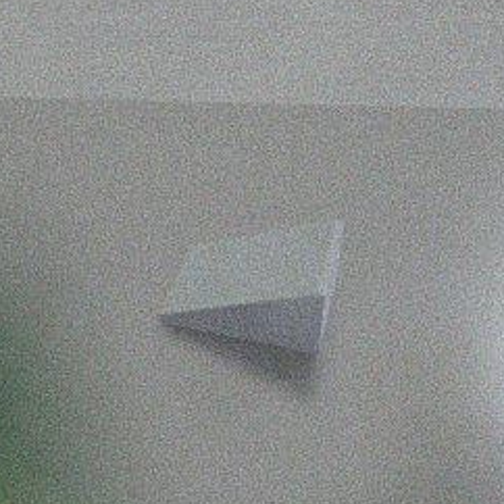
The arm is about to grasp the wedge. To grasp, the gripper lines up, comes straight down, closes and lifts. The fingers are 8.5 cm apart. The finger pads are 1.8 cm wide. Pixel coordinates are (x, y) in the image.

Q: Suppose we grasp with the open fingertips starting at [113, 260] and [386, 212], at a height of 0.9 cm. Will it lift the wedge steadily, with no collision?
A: No.
